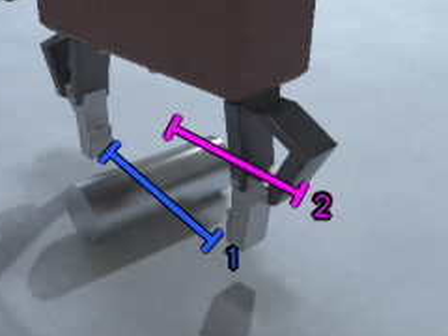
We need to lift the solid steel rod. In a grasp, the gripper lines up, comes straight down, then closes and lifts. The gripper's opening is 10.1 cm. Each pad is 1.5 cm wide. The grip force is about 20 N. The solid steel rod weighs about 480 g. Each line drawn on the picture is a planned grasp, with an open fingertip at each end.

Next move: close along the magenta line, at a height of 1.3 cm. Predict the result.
The fingers miss it, and close on air.
